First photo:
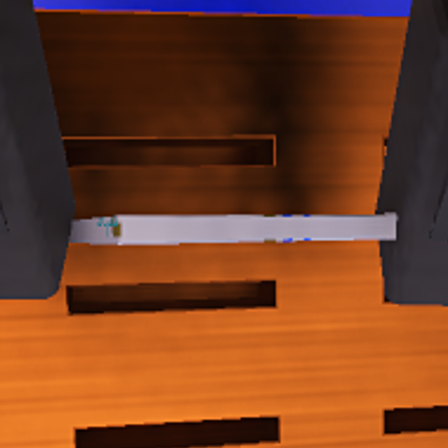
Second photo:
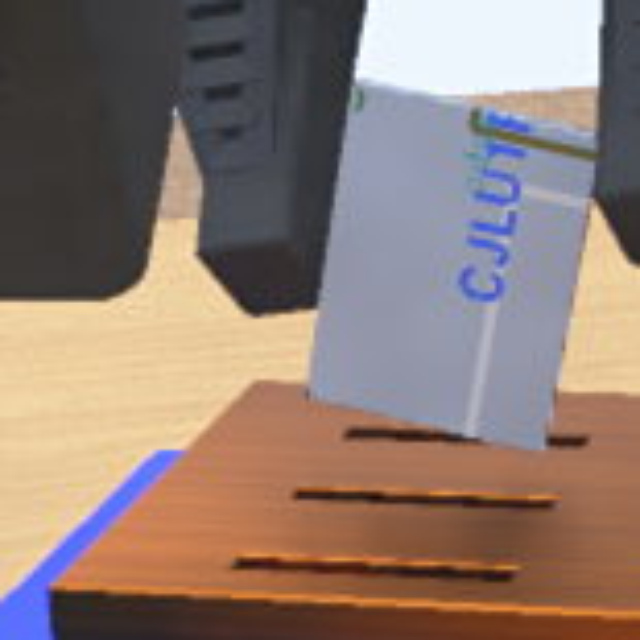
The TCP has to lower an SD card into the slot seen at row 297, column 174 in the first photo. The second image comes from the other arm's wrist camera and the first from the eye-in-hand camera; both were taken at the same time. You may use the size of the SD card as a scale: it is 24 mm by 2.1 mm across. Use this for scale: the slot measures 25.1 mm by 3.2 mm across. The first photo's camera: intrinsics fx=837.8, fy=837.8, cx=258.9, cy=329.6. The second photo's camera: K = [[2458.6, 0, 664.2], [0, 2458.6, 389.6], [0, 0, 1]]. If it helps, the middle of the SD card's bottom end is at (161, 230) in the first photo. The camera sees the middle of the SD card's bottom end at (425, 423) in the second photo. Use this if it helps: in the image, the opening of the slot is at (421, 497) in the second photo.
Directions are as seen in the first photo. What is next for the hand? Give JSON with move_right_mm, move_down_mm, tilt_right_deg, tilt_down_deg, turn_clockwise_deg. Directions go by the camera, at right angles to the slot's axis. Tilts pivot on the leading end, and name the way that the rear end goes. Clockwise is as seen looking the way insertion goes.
{"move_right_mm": 1.7, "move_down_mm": 8.1, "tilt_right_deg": -12, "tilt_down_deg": 1, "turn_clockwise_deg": -1}
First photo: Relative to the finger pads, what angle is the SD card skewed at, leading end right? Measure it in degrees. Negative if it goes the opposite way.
-21
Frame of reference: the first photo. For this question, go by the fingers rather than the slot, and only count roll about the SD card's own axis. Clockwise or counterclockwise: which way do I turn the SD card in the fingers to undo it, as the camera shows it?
clockwise
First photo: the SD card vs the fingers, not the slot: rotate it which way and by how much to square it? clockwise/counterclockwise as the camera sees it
clockwise, 2°
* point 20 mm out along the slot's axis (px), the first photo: (190, 316)
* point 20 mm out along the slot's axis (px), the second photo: (411, 295)
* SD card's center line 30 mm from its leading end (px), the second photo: (475, 127)
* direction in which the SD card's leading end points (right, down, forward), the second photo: [-0.19, 0.93, 0.33]
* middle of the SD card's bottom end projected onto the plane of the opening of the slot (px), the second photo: (427, 467)
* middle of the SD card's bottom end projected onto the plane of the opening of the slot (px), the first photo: (159, 230)
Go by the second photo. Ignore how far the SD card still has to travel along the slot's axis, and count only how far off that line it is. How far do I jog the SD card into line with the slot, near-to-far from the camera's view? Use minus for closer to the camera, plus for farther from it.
-8 mm
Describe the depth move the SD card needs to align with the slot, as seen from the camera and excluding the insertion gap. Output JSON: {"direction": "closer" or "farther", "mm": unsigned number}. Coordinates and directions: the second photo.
{"direction": "closer", "mm": 8}
